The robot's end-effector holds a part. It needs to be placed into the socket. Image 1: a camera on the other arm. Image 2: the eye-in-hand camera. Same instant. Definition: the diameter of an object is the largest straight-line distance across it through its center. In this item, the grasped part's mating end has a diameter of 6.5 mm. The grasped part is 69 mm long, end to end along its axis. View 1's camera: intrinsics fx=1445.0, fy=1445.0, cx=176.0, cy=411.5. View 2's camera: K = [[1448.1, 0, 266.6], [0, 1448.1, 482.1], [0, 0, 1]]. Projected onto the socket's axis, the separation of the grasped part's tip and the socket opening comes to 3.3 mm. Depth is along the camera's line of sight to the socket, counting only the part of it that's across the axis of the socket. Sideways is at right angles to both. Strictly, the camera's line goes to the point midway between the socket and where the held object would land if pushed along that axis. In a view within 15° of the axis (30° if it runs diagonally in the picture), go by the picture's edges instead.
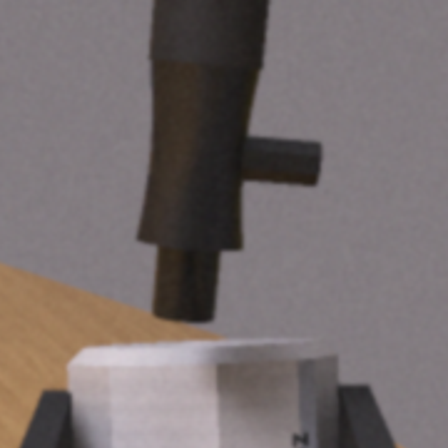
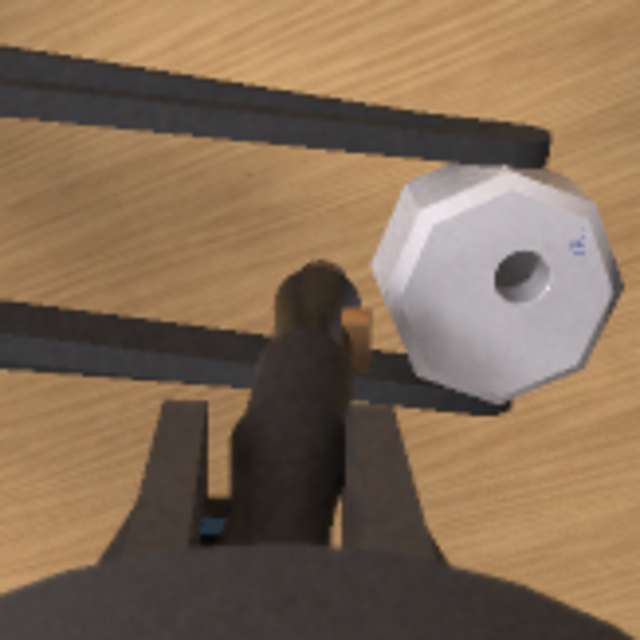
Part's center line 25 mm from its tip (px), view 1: (205, 64)

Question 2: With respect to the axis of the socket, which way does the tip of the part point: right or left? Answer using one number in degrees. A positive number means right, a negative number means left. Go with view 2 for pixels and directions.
11
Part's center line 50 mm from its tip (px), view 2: (283, 495)

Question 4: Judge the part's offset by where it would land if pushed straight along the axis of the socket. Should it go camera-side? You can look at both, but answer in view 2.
No.

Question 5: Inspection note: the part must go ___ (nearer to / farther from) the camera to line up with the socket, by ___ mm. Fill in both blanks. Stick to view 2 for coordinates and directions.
Farther from, 12.7 mm
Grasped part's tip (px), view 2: (322, 282)
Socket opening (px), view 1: (181, 344)
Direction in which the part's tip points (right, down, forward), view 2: [0.11, -0.53, 0.84]
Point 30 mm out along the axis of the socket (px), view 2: (578, 360)
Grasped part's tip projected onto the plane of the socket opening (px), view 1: (184, 350)

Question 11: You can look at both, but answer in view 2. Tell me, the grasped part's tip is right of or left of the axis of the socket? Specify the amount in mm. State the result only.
Left, 23.2 mm

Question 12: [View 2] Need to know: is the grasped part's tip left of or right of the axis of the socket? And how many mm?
Left, 23.2 mm

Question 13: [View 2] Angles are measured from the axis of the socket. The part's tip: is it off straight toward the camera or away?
Toward, by 2°.
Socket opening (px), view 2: (522, 278)
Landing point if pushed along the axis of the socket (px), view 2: (320, 274)
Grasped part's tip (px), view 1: (183, 317)
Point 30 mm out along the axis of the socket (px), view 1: (172, 89)
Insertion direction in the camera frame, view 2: [-0.05, -0.43, 0.90]
